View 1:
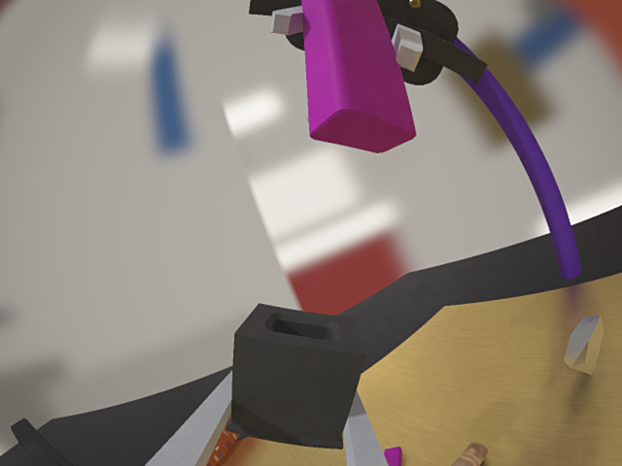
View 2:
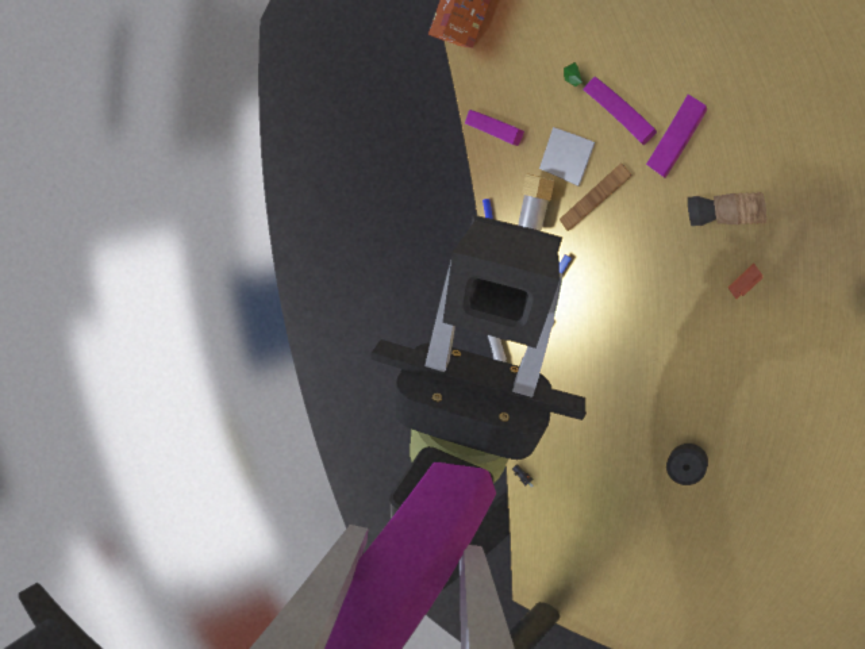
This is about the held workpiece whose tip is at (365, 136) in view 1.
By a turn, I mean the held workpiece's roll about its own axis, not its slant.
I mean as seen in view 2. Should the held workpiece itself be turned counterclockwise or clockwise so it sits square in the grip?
Clockwise
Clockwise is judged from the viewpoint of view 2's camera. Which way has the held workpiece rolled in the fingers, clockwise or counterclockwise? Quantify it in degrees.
28° counterclockwise
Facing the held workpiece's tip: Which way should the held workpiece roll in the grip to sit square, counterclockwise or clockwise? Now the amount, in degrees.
28° counterclockwise
